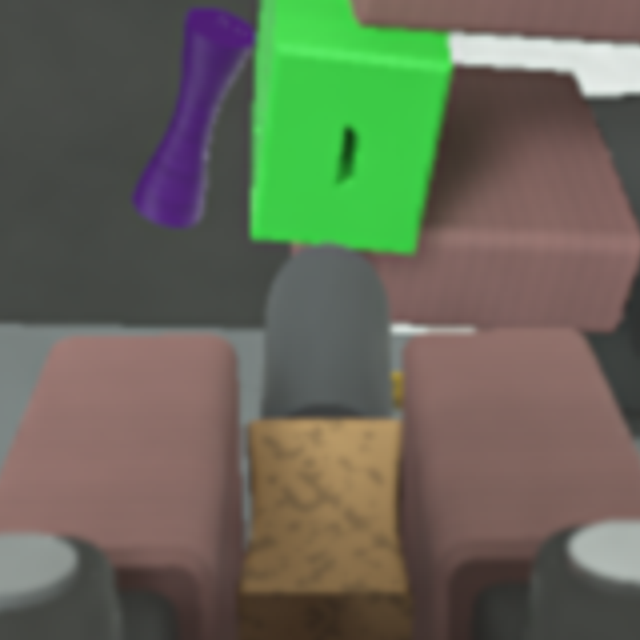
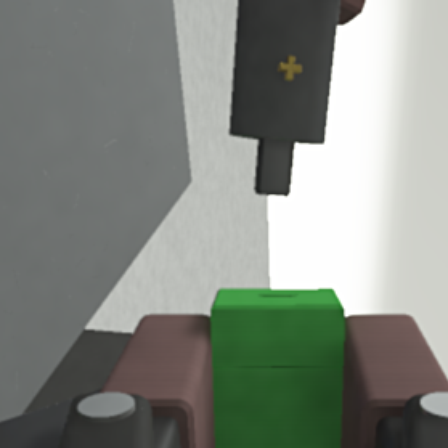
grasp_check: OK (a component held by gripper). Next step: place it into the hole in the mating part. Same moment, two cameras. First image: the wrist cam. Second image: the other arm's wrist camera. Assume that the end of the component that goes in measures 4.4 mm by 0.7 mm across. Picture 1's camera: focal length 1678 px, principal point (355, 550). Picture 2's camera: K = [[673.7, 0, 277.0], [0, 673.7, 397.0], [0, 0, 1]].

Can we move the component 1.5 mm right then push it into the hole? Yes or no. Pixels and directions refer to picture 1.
No. Swing the component's back end 6° away from the camera, pivoting on its tip. Twist it 8° clockwise, as seen from its back end. Then make that move, and slide it straight in.
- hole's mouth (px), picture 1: (348, 158)
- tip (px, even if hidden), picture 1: (329, 268)
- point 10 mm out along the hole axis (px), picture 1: (352, 250)
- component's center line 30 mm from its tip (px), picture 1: (325, 601)
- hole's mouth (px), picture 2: (277, 295)
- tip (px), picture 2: (272, 196)
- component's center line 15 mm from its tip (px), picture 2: (284, 53)
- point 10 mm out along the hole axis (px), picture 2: (277, 209)
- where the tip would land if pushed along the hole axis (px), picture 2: (272, 293)
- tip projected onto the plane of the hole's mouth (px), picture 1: (326, 162)
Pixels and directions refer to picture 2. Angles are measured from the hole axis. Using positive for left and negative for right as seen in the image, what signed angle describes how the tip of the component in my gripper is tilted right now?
5°
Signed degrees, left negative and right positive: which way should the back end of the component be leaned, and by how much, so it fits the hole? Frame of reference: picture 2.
-5°
